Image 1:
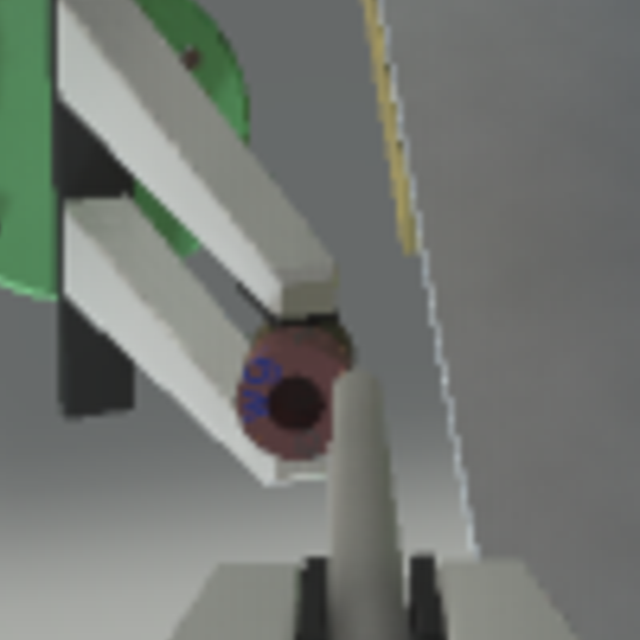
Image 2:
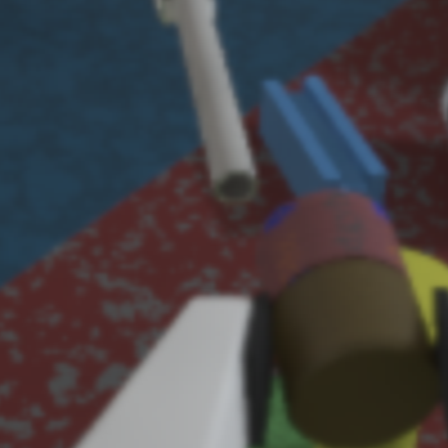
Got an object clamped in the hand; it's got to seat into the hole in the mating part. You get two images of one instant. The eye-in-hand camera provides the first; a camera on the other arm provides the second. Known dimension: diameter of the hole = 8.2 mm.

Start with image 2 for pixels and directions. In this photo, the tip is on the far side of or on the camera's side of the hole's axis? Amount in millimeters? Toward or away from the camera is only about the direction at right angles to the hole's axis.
Far side, 7.0 mm
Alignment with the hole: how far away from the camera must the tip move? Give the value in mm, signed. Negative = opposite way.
-7.0
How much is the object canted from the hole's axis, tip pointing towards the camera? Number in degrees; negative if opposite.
0.5
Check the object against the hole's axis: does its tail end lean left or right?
Left
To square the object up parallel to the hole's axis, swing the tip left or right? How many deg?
Left, 2.2 deg
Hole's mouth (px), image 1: (295, 404)
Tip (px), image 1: (357, 393)
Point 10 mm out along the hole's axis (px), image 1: (292, 425)
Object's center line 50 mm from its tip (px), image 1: (364, 528)
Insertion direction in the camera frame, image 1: [0.02, -0.27, 0.96]
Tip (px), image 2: (236, 187)
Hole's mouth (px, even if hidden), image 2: (324, 245)
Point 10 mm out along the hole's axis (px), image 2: (310, 193)
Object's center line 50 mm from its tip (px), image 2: (194, 19)
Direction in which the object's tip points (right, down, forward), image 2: [0.21, 0.56, -0.80]
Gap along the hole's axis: 23.4 mm
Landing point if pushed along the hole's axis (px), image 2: (257, 304)
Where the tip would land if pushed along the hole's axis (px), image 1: (357, 346)
